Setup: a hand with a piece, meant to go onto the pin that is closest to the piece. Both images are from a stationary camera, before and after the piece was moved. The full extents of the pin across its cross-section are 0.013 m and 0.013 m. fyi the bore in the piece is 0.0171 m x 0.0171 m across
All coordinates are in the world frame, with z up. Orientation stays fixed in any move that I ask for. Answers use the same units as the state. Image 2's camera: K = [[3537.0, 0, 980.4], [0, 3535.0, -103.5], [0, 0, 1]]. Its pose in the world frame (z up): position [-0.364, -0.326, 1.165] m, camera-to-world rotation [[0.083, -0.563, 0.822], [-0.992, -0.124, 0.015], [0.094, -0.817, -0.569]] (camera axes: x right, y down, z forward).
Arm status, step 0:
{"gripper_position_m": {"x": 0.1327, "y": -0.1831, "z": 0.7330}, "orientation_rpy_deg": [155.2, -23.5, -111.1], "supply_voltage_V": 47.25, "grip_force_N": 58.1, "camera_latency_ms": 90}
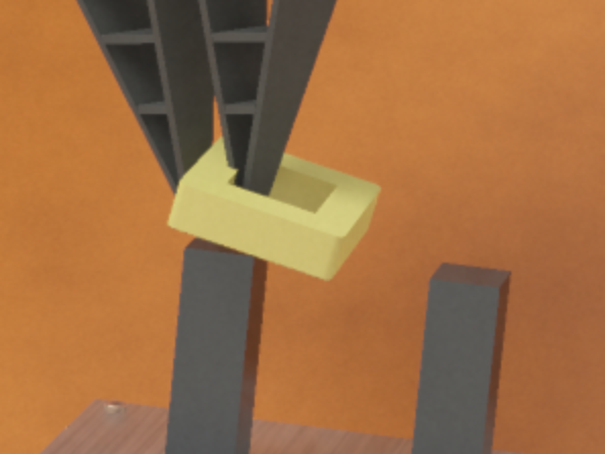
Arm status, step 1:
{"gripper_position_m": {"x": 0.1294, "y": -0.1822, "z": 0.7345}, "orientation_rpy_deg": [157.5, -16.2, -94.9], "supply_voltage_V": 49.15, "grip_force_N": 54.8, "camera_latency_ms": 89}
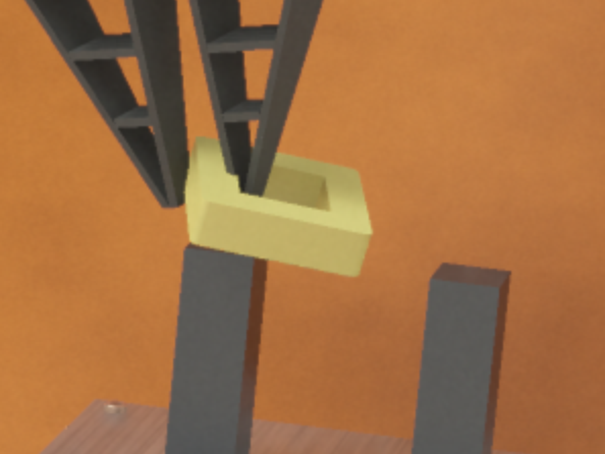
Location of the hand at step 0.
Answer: {"x": 0.1327, "y": -0.1831, "z": 0.7330}

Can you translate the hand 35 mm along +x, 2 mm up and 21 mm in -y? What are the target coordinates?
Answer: {"x": 0.1644, "y": -0.2032, "z": 0.7365}
